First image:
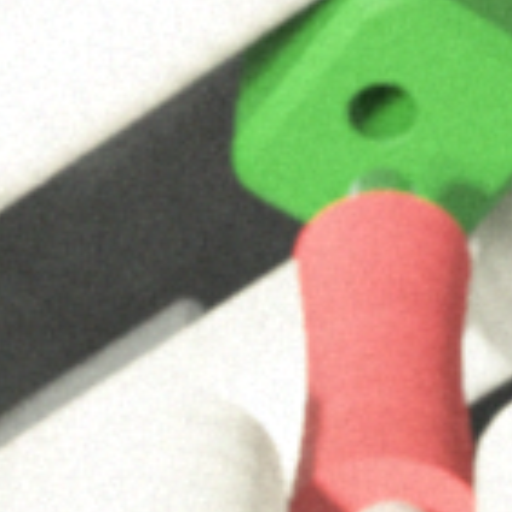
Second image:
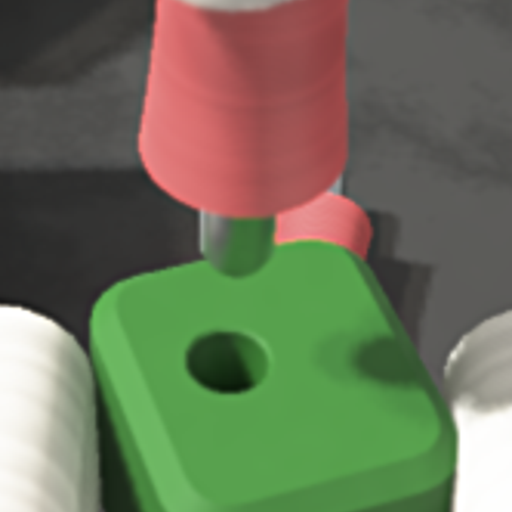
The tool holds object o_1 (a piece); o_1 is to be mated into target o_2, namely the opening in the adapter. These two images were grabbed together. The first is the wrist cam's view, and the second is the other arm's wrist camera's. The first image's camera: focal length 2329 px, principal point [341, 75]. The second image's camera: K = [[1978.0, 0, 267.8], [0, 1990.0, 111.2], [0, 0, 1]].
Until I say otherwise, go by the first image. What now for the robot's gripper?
It's lined up and straight, so slide it straight in.

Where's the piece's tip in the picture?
[383, 187]

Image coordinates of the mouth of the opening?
[382, 113]

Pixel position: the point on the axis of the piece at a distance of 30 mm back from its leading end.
[384, 495]

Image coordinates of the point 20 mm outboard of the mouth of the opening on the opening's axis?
[384, 287]

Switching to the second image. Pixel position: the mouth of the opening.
[228, 360]

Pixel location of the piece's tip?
[236, 255]

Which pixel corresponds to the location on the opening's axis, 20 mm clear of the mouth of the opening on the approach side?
[245, 108]

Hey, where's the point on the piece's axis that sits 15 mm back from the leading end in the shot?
[249, 52]

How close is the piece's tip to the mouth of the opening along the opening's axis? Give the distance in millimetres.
9 mm

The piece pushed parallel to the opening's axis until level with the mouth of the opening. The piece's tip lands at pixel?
[229, 360]

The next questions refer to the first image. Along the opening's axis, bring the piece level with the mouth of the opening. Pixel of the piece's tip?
[382, 115]
